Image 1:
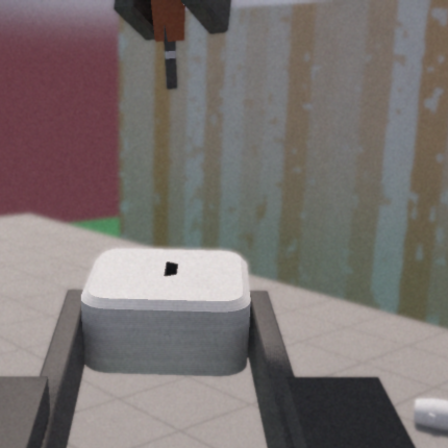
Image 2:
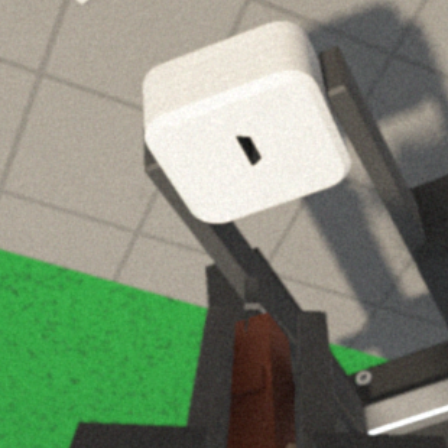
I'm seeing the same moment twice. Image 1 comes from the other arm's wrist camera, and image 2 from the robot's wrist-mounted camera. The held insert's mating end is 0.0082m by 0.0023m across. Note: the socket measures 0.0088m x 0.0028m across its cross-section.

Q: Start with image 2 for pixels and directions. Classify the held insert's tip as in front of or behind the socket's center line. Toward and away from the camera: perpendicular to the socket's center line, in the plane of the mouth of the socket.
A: in front
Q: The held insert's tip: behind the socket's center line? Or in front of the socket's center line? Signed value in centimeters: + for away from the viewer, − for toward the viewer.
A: -0.33
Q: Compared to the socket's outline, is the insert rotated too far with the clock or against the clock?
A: against
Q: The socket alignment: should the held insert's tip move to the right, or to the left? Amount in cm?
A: 0.13 cm right
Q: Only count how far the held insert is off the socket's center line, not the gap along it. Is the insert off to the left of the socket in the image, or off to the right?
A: It's off to the left.
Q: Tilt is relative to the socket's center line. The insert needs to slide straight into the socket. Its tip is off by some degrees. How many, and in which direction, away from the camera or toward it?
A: 2 degrees, away from the camera.
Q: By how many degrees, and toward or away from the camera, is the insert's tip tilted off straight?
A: 2 degrees, away from the camera.
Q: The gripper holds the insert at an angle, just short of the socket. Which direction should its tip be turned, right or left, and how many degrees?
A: Left, 4 degrees
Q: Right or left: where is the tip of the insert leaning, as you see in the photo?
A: right
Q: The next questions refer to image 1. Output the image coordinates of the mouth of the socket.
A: (171, 268)
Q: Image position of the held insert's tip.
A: (171, 87)
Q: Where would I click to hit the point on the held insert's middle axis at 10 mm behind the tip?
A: (169, 34)
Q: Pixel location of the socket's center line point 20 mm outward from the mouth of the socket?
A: (171, 178)
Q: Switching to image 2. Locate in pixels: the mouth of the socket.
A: (249, 149)
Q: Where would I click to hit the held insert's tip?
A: (260, 289)
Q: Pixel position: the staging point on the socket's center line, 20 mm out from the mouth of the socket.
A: (259, 225)
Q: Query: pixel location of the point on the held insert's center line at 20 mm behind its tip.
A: (263, 385)
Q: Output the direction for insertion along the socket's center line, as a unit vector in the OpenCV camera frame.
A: [-0.11, -0.79, 0.60]
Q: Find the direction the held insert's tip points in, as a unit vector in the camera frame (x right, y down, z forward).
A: [-0.04, -0.78, 0.63]
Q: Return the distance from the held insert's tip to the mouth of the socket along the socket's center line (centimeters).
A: 3.76
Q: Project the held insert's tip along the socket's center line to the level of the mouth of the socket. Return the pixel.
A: (241, 137)
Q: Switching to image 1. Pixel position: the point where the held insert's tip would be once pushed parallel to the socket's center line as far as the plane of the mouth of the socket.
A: (171, 263)
